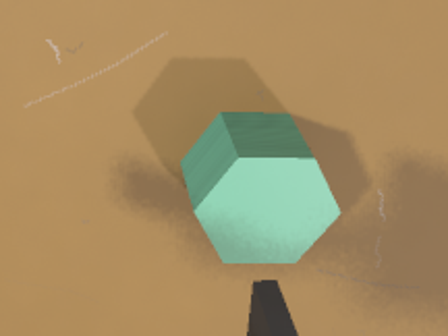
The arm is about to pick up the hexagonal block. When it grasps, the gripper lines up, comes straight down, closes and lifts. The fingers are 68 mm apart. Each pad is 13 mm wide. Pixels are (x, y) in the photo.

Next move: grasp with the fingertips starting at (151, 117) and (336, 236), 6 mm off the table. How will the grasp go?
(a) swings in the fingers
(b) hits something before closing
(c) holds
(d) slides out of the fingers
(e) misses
c
